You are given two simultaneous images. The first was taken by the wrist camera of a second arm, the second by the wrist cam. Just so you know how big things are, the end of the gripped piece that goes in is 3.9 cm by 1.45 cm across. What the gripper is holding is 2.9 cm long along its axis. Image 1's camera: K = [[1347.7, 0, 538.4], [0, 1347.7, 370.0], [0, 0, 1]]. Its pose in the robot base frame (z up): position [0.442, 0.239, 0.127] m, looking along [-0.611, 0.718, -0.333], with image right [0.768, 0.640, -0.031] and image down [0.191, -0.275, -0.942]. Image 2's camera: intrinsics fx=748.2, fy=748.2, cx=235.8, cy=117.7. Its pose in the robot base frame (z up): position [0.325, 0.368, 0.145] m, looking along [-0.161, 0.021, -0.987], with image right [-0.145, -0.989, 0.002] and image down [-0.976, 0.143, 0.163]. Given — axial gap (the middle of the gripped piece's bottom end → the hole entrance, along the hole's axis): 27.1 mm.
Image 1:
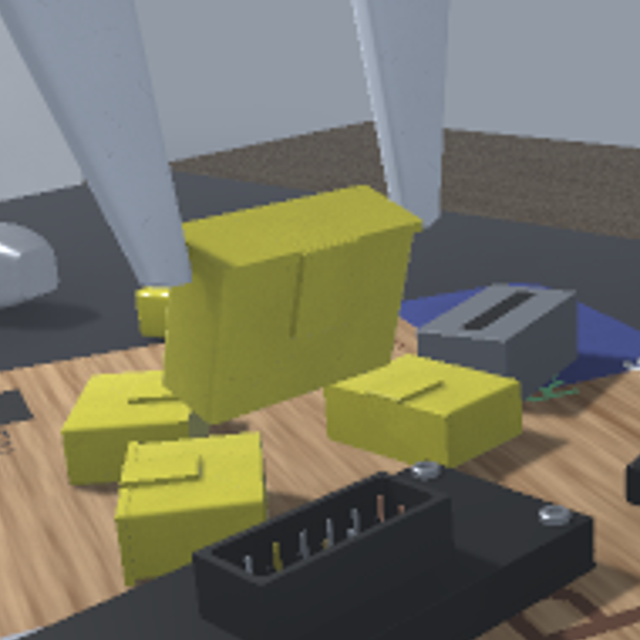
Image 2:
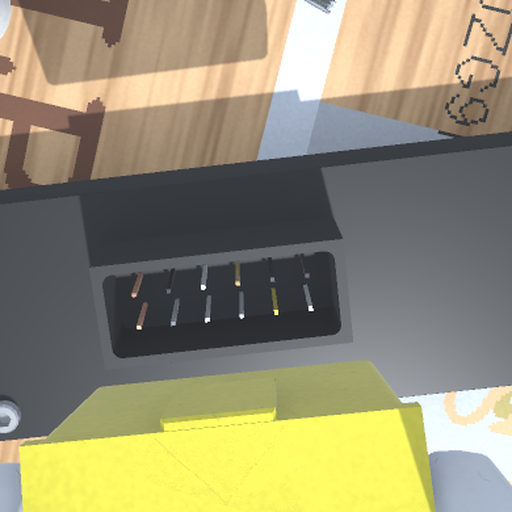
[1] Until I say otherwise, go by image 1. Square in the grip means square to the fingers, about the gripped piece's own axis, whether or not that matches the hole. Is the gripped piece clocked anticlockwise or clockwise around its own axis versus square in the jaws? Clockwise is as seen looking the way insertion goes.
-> anticlockwise
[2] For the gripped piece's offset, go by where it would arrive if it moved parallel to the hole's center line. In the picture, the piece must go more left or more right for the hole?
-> More right
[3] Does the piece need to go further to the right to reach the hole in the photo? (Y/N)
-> Y
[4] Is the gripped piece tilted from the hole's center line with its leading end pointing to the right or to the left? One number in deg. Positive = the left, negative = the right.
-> +11
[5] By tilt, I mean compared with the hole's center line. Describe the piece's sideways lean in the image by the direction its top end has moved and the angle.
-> Right, 11°
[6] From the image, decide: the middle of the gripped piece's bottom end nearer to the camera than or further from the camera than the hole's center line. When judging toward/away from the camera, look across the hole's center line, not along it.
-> further
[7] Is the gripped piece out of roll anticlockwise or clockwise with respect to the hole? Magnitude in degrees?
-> 0°
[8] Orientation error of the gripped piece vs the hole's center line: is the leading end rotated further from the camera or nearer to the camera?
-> further
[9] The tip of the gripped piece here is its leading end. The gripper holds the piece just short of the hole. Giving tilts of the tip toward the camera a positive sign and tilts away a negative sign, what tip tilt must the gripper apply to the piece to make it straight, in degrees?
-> +14°
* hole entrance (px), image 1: (326, 523)
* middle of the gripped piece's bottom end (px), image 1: (281, 373)
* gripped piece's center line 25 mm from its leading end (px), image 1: (297, 243)
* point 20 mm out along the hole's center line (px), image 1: (316, 417)
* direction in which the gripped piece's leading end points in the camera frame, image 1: [-0.20, 0.84, 0.50]
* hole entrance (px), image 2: (222, 305)
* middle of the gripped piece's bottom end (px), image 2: (238, 427)
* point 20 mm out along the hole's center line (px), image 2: (220, 362)
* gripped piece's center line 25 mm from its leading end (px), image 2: (228, 493)
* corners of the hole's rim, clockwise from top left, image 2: (100, 276), (333, 250), (342, 334), (113, 359)
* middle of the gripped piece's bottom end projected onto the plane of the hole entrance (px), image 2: (237, 338)
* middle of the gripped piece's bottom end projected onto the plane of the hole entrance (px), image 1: (295, 517)
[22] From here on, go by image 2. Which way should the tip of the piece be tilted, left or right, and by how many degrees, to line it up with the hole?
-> Left, 3 degrees
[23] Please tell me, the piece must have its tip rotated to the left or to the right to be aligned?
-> To the left.
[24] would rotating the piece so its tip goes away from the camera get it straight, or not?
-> no
